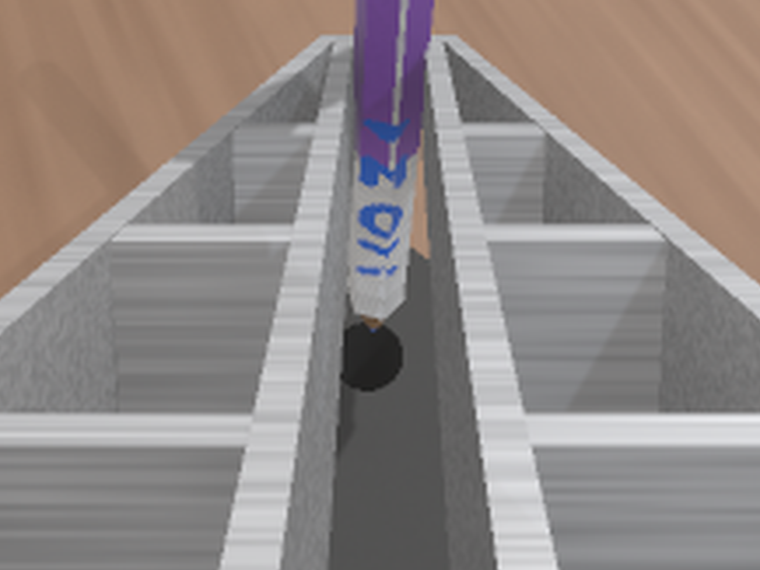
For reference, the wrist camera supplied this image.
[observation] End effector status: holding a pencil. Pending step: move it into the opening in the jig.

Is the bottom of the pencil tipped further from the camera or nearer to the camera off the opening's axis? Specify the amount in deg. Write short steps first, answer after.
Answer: If it were straight, the pencil would be seen about 26° from end-on
It's seen about 27° from end-on
Its top leans 27 - 26 = 1° further from the camera, so its bottom points nearer to the camera
So: nearer, 1°

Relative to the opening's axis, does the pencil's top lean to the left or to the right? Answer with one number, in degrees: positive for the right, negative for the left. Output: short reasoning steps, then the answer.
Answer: Bottom at (373, 328)
50 mm back along its center line: (388, 83)
If it were straight, that would be at (367, 90)
The difference has a component of 21.4 px to the right
At about 10.38 px/mm, that's 21.4 / 10.38 = 2.1 mm
Its top leans asin(2.1 / 50) = 2° that way, so its bottom points to the left
So: +2
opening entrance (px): (367, 355)
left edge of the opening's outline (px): (332, 356)
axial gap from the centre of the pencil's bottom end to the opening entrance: 6.5 mm
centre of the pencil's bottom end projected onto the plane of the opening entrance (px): (373, 351)
